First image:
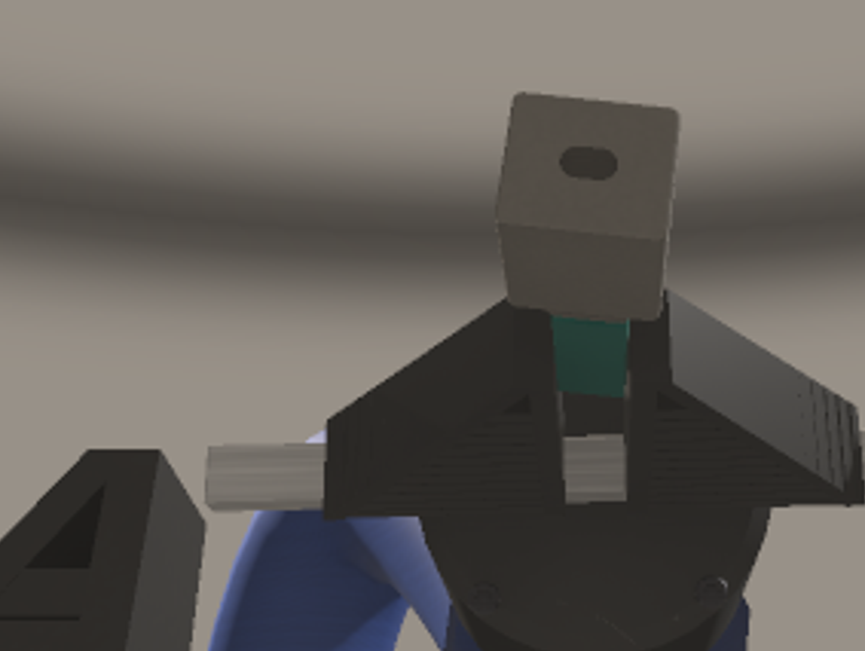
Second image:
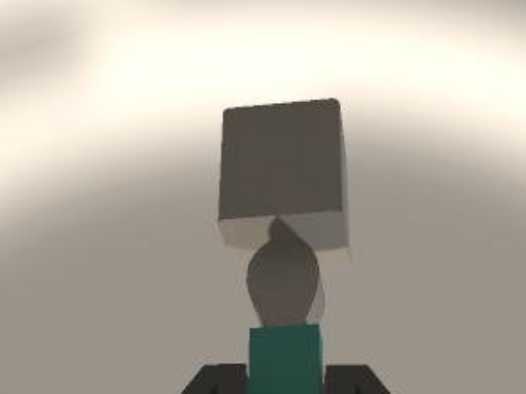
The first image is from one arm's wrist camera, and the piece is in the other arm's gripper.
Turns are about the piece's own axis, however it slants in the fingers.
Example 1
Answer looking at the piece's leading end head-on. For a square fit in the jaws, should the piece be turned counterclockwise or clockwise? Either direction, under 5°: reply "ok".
counterclockwise
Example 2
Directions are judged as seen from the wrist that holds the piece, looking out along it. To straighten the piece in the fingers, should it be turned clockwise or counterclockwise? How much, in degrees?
8° clockwise
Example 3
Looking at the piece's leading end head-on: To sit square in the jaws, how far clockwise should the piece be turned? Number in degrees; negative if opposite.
-8
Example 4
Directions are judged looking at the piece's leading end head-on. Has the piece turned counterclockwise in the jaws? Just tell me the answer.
no
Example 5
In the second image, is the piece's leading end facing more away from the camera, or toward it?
away
